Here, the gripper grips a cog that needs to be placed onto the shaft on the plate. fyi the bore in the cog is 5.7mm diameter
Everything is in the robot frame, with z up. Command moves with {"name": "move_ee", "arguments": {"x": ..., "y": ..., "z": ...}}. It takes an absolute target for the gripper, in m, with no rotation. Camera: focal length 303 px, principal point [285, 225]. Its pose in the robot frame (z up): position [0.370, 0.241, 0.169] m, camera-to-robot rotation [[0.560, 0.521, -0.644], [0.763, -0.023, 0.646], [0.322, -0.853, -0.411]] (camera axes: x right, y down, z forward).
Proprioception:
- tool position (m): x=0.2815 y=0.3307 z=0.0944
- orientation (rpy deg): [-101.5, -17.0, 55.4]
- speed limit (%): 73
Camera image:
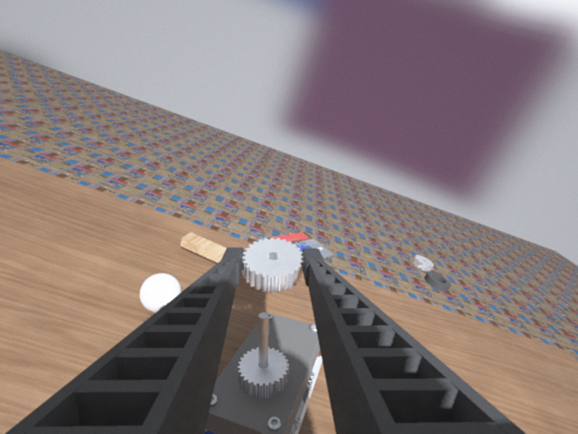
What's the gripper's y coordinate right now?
0.3307 m
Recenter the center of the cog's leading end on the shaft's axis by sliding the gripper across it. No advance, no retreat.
{"name": "move_ee", "arguments": {"x": 0.2759, "y": 0.3296, "z": 0.0926}}
